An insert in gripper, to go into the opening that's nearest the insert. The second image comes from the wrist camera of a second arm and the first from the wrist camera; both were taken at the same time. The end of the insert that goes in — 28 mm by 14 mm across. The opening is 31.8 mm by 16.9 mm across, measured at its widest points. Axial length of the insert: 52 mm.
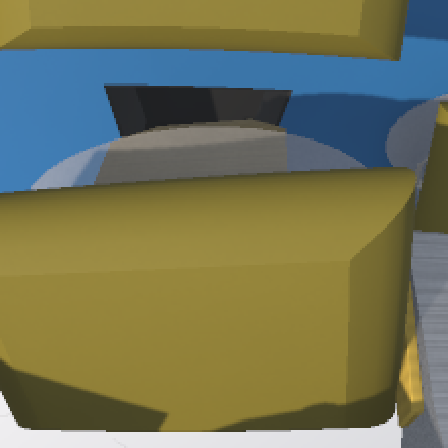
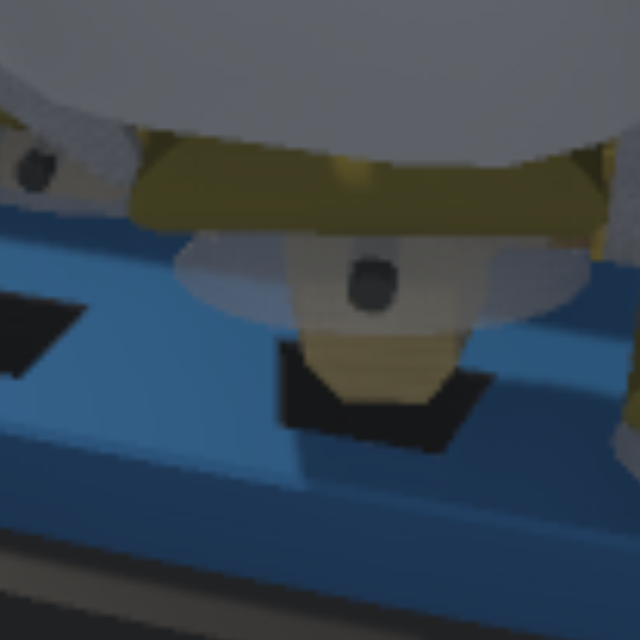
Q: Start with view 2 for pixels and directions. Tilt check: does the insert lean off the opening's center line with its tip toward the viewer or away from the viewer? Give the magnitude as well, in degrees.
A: 0 degrees
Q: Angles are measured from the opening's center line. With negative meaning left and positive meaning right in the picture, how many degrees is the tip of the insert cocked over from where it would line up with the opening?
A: 4°
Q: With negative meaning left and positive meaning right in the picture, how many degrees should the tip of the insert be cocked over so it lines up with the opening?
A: -4°
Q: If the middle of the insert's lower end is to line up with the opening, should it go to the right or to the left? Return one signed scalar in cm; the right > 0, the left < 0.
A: -0.2
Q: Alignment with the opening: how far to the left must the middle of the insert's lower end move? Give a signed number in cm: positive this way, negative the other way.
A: 0.2
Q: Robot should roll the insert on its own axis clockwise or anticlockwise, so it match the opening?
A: clockwise
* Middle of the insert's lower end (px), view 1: (207, 143)
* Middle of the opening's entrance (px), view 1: (197, 131)
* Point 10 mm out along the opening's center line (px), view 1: (195, 158)
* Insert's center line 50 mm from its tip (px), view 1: (172, 348)
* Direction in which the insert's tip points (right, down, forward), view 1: [0.11, -0.62, 0.78]
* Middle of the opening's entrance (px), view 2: (372, 396)
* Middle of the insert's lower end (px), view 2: (386, 381)
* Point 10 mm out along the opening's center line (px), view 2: (374, 345)
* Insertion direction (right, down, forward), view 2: [0.00, 0.71, 0.70]
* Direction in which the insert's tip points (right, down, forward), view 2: [0.07, 0.72, 0.69]
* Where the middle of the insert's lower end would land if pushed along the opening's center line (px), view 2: (385, 400)
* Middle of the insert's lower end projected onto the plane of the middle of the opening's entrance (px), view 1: (207, 133)
